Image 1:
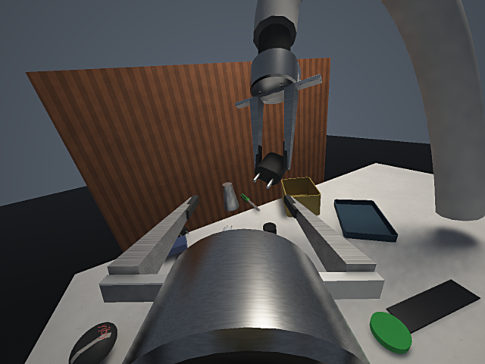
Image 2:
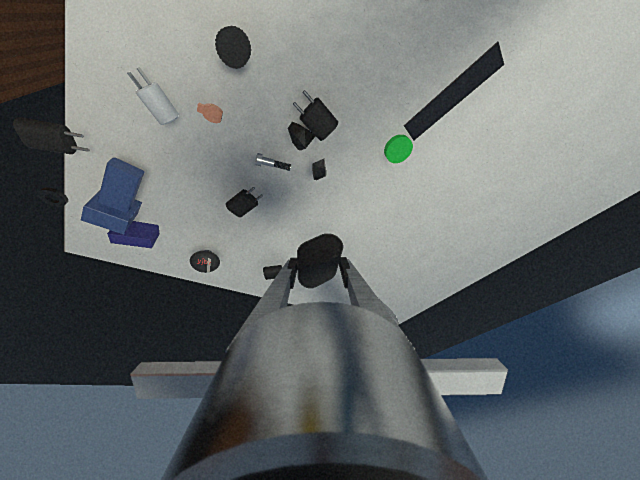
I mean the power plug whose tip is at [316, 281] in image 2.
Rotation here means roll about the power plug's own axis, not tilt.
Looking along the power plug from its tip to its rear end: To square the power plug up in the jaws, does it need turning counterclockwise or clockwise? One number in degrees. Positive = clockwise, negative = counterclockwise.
-30
